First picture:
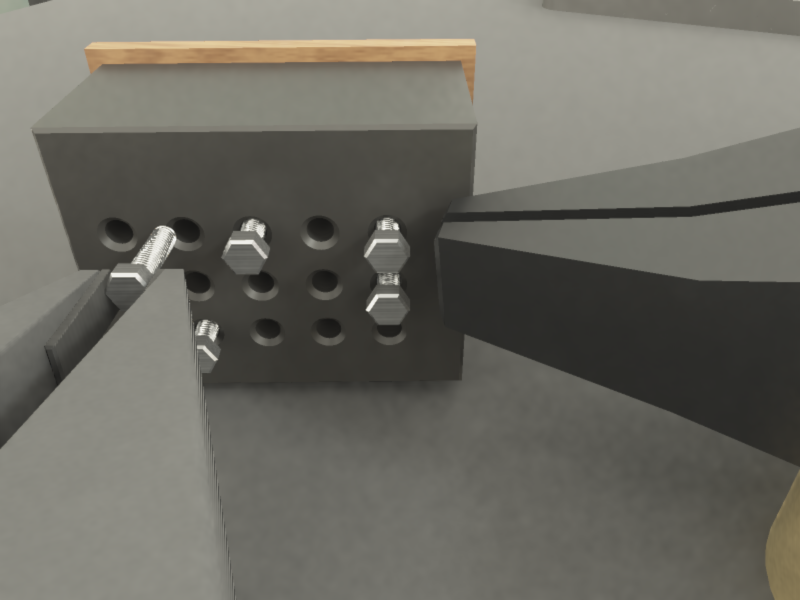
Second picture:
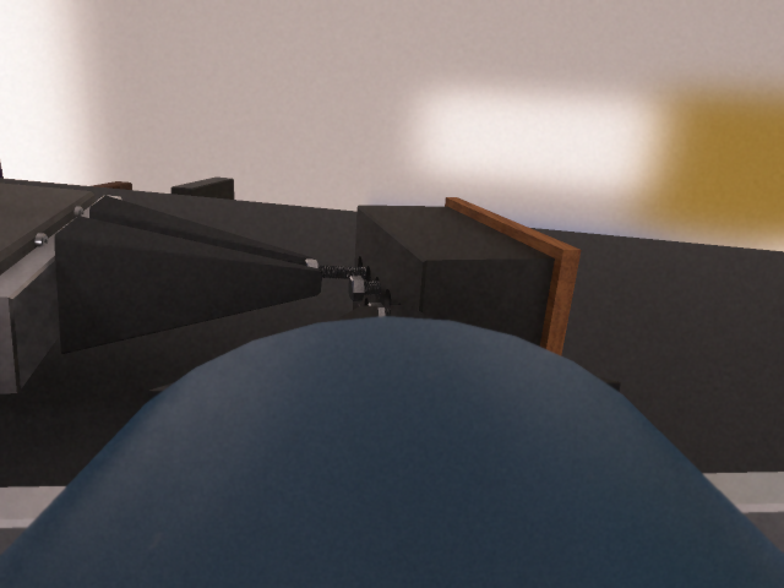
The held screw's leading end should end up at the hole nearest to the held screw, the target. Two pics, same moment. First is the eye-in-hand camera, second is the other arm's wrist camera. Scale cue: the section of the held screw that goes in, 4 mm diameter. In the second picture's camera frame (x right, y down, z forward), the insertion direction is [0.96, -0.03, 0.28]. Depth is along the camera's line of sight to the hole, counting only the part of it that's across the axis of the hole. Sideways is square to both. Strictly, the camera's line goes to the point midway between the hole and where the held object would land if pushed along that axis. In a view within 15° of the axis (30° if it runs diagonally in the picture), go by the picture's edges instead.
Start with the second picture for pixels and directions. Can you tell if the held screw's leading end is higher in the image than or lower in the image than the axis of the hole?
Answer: higher

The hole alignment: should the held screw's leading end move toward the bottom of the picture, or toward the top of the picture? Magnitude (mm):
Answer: down, 0.8 mm

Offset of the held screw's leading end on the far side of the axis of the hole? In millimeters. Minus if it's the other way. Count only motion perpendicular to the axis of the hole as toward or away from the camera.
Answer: +3.1

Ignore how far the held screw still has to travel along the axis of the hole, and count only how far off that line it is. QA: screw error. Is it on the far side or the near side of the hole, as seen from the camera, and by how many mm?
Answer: Far side, 3.1 mm

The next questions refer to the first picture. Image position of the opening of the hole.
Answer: (184, 234)

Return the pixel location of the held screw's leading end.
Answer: (164, 236)

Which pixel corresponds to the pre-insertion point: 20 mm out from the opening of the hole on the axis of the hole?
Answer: (149, 306)

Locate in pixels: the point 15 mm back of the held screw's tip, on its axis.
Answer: (135, 281)

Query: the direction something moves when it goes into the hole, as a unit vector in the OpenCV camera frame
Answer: [-0.01, -0.58, 0.81]

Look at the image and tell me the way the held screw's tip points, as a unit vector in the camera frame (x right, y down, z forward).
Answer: [-0.01, -0.52, 0.86]

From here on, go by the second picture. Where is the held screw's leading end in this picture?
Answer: (364, 273)

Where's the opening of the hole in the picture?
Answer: (368, 276)

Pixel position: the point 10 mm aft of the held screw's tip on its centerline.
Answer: (332, 272)

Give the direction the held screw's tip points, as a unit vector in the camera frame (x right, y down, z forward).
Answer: [0.95, 0.04, 0.30]

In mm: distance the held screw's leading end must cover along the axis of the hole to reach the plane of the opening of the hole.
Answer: 0.3 mm

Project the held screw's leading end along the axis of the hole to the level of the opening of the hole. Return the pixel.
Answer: (365, 273)

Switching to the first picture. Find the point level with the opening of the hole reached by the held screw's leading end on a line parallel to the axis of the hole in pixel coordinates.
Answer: (165, 235)

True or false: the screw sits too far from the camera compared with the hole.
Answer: True

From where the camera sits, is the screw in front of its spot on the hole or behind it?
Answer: behind
